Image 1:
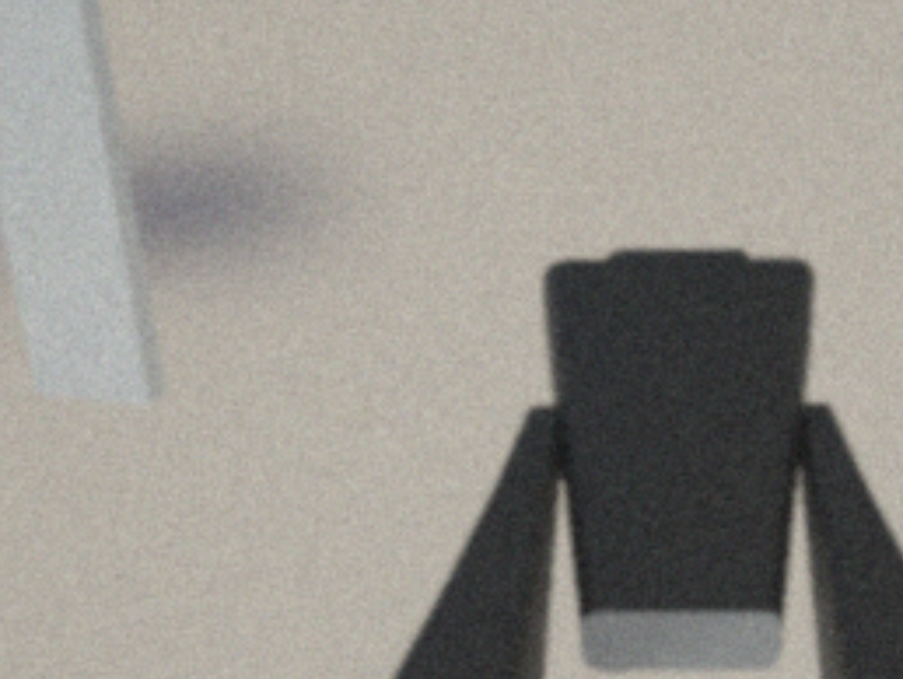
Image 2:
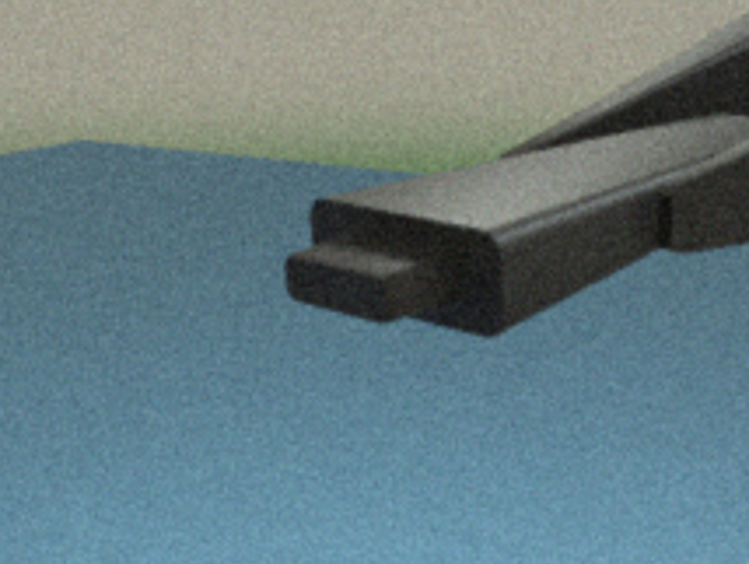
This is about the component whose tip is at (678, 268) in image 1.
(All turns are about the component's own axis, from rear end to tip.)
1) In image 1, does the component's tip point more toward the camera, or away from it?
away
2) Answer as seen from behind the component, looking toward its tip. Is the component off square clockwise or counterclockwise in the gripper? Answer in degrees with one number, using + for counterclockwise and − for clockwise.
0
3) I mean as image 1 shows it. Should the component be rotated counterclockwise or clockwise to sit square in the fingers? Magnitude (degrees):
0 degrees
